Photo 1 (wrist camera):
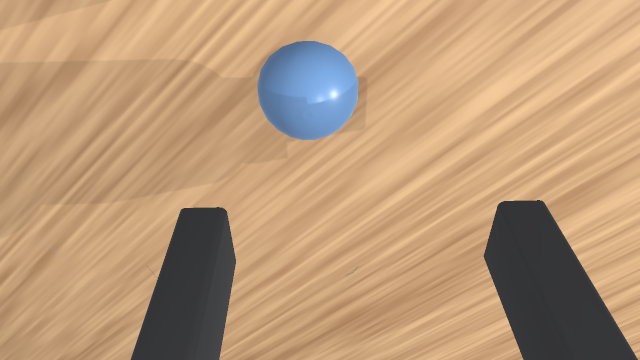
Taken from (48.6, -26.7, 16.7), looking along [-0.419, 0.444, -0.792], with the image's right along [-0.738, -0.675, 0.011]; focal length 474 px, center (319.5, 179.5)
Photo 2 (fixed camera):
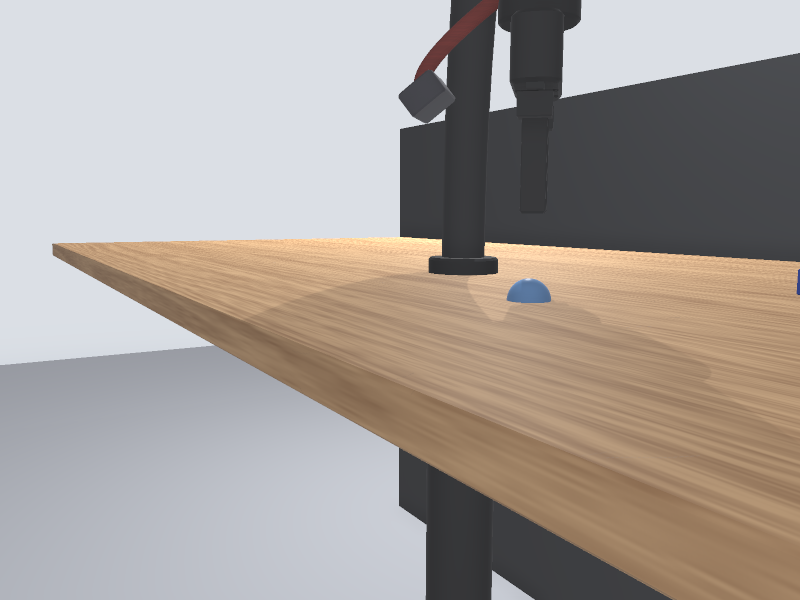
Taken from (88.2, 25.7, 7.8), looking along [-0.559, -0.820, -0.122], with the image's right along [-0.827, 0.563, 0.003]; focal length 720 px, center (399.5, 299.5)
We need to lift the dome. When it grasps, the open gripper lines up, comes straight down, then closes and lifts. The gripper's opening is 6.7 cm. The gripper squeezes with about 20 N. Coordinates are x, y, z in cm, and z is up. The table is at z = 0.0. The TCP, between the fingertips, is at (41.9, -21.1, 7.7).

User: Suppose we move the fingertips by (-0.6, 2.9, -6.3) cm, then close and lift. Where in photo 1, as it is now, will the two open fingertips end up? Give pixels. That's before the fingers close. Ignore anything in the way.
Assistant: (223, 169) and (390, 165)

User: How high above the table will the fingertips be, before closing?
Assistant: 1.4 cm

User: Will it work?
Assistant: No

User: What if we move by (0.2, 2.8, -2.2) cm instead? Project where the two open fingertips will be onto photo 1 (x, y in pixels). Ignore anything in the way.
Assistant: (187, 228) and (393, 224)

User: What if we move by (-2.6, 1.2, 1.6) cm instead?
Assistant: (277, 345) and (525, 340)

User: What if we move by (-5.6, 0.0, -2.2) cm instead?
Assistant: (371, 265) and (563, 260)

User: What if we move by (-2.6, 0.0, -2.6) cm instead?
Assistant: (308, 215) and (513, 211)
